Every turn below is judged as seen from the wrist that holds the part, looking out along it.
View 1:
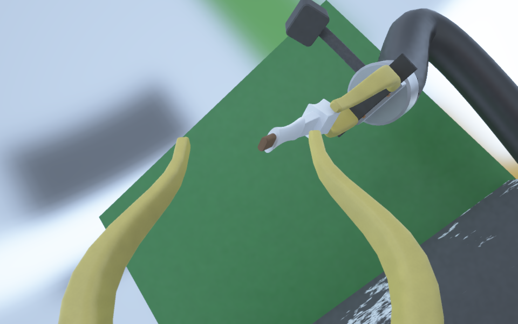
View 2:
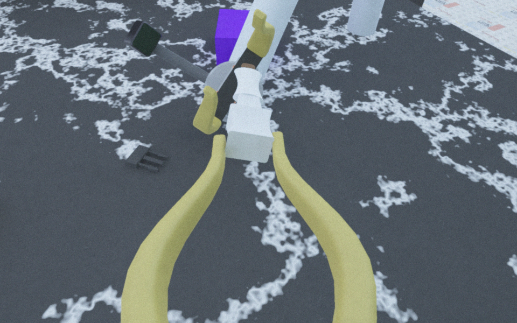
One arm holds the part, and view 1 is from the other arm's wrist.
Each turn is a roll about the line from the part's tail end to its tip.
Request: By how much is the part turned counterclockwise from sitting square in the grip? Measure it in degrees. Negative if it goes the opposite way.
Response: -15
